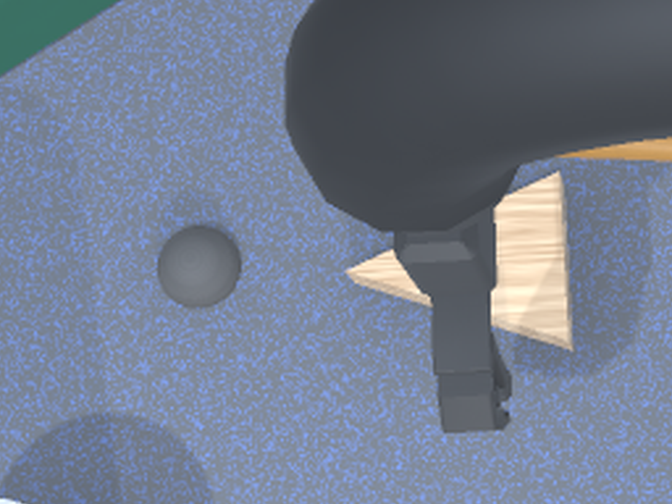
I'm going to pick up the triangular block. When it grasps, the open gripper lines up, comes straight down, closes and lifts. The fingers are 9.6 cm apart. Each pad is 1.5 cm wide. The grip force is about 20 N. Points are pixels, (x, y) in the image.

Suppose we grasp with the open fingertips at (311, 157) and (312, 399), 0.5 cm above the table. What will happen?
The fingers miss it, and close on air.
